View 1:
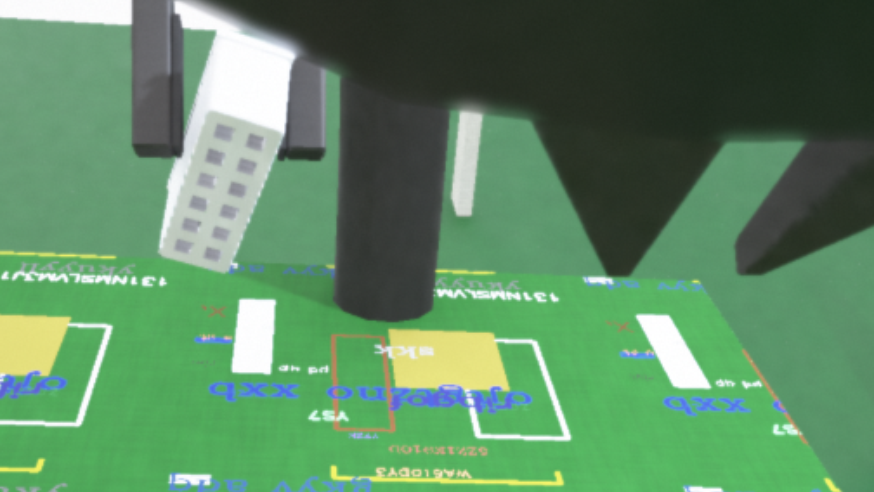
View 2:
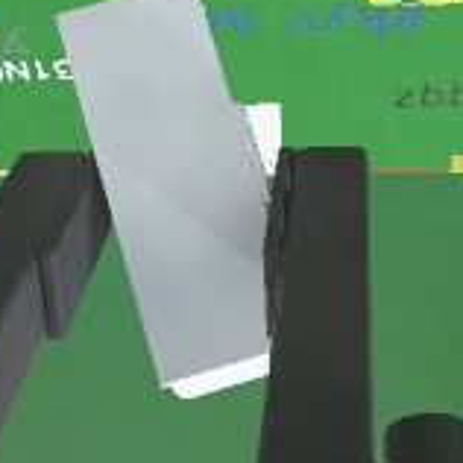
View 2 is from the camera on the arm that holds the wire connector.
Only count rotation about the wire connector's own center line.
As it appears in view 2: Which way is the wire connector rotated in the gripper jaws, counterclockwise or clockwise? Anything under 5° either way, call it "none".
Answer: counterclockwise
